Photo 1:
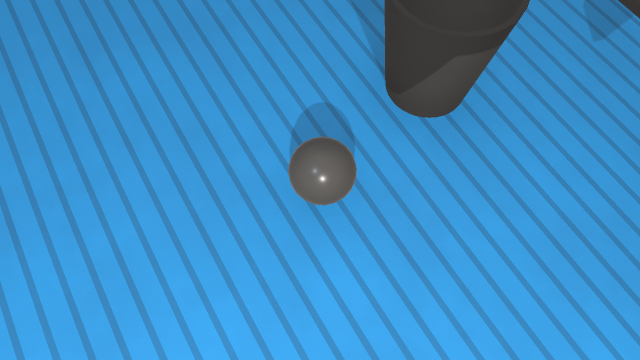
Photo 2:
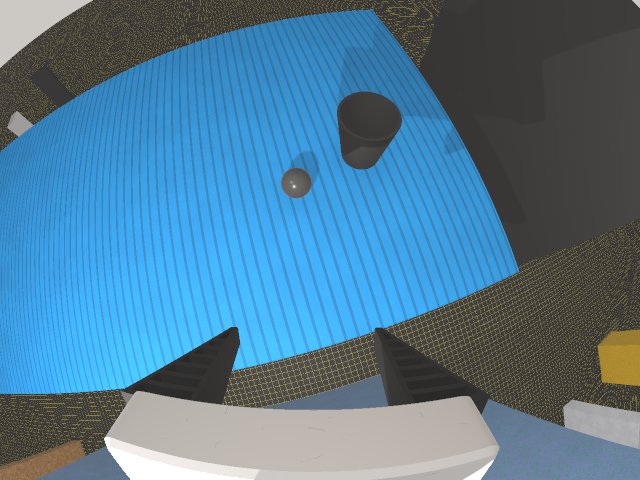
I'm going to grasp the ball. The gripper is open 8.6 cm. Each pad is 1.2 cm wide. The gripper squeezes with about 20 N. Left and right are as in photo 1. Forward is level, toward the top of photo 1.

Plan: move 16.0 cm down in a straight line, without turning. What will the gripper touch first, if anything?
Nothing
